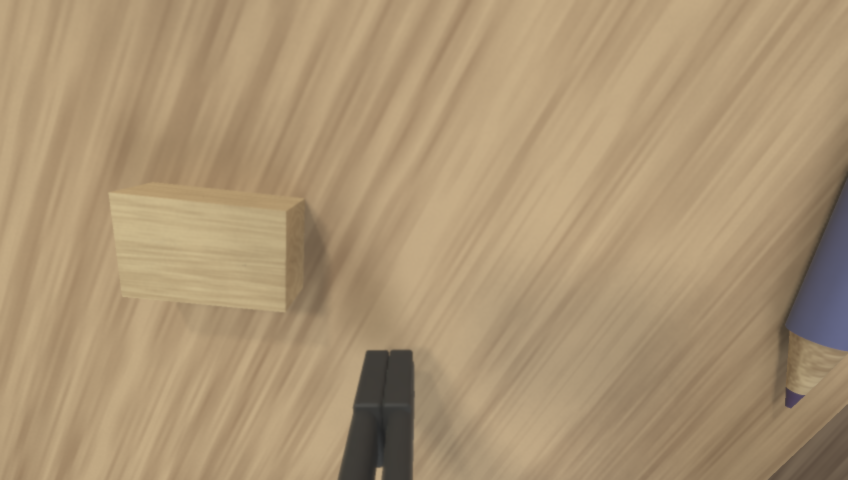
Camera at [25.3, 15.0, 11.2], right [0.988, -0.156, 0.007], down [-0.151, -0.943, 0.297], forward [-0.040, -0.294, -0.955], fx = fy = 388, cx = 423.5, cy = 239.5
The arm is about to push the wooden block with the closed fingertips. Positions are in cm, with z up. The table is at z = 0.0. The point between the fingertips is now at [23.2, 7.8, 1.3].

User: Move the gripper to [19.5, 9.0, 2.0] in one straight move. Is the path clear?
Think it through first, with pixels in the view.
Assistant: Path of the gripper's tip: [390, 377] to [247, 374]
Height above the table: 1.3 cm to 2.0 cm
Nothing is in the way.
Answer: Yes

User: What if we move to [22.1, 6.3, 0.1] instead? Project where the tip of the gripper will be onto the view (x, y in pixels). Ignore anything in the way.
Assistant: [369, 397]
